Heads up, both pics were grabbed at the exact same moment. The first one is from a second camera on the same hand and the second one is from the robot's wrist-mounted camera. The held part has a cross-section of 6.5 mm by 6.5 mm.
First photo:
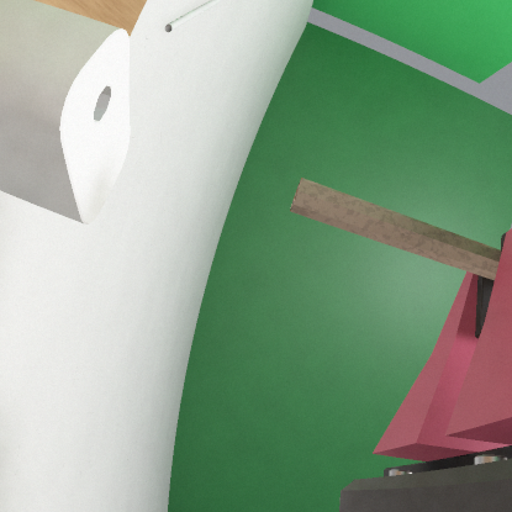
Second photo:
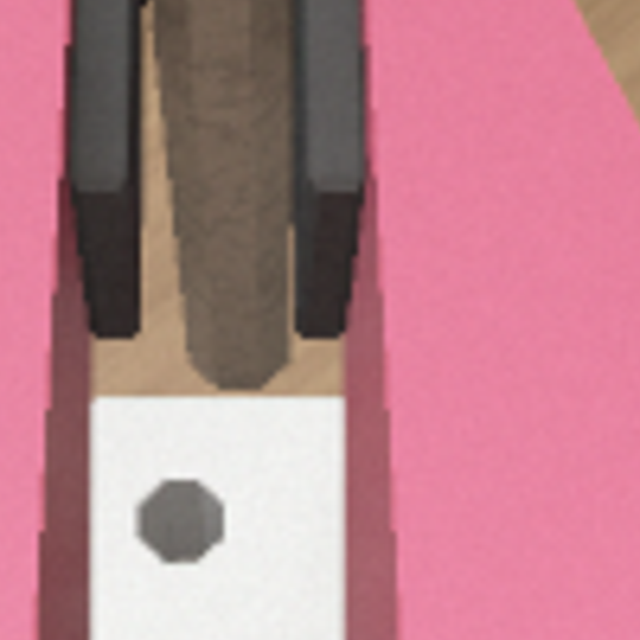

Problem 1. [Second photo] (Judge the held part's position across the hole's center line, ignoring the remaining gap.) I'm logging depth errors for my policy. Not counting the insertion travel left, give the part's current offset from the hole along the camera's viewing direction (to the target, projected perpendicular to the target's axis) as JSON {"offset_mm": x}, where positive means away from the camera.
{"offset_mm": -1}
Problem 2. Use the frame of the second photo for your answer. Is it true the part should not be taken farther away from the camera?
No
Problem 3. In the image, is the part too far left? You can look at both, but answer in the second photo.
No
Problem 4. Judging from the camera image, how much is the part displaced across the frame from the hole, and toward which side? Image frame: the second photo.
5 mm toward the right
